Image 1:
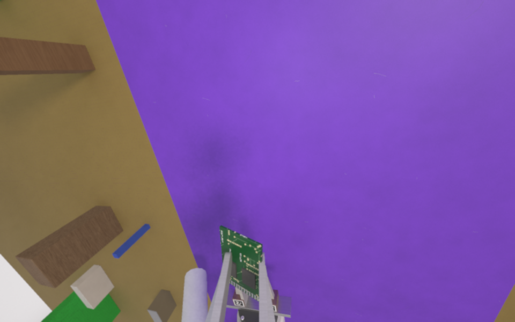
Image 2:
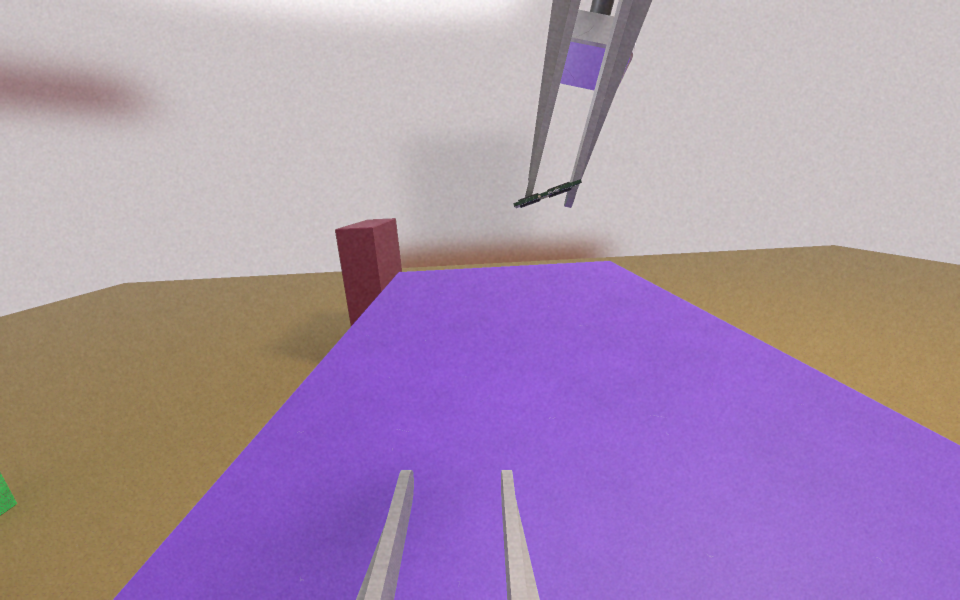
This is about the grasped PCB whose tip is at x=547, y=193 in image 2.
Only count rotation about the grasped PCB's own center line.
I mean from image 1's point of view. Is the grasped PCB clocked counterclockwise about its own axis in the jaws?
no
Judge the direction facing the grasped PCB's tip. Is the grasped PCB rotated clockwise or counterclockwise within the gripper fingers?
counterclockwise
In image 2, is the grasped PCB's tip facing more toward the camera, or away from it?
toward
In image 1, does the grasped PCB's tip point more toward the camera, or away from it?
away
